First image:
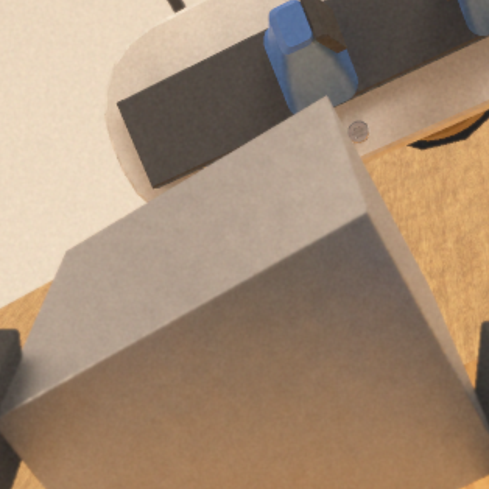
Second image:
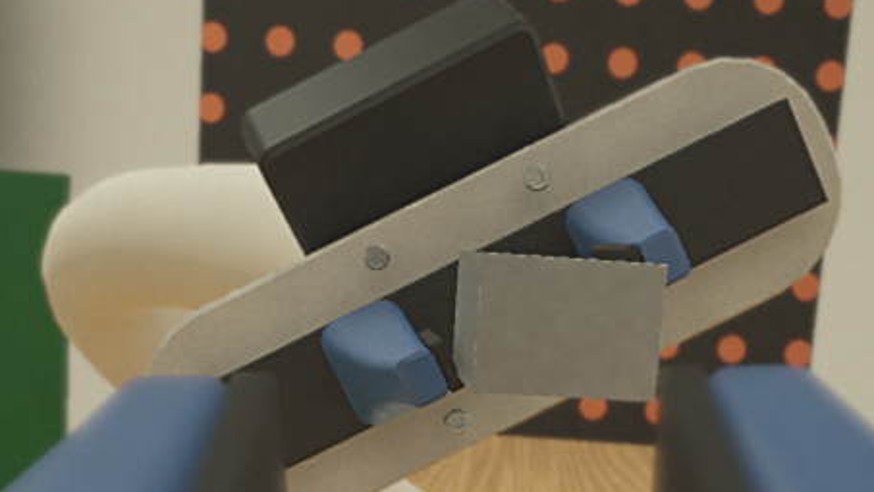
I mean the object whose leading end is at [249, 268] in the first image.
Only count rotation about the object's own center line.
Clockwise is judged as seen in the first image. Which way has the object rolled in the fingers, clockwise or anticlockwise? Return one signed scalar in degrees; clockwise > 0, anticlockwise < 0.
-30

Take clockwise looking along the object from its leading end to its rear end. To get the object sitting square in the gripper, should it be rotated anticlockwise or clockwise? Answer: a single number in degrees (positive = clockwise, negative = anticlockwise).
-30

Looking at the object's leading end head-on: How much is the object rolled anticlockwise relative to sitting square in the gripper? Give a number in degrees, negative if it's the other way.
-30

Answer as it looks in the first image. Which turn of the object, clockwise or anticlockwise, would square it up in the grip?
Clockwise

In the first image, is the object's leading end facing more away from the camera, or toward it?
Away
